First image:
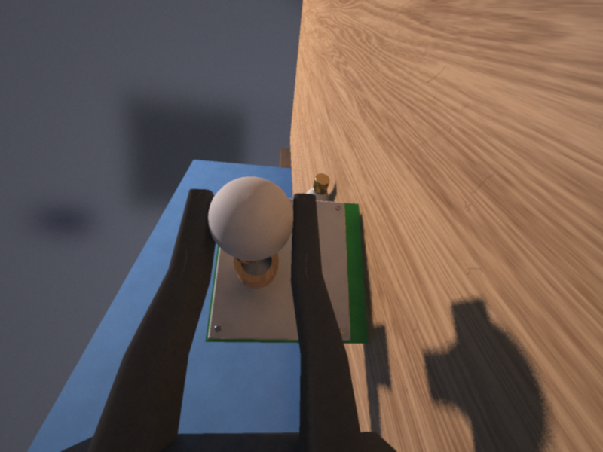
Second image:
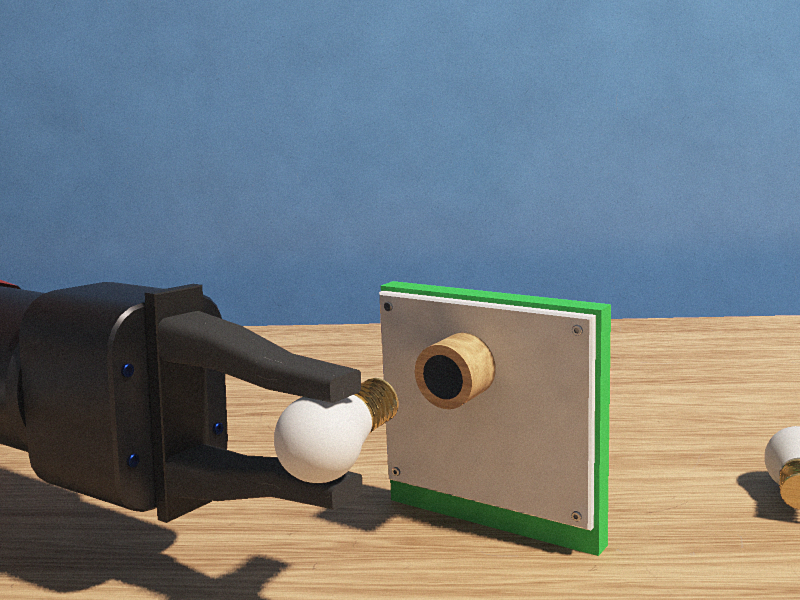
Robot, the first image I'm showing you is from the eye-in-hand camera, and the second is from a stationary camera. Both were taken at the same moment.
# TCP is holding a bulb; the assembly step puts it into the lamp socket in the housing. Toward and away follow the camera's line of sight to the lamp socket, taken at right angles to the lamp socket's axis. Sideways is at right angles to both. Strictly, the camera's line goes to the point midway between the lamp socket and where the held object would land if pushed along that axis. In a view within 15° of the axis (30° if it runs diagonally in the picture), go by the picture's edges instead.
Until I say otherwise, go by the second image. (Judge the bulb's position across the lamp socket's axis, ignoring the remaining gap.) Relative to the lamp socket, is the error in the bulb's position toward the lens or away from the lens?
Away from the lens
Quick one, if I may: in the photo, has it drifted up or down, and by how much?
Up, 4.1 mm
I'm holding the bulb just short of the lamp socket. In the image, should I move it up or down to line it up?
down
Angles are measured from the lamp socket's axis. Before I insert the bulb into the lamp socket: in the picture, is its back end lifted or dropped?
Dropped
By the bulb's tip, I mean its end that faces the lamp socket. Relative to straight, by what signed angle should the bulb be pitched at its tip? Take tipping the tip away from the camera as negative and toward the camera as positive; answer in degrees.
-3°
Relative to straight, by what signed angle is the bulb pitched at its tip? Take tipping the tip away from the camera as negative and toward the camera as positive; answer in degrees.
+3°
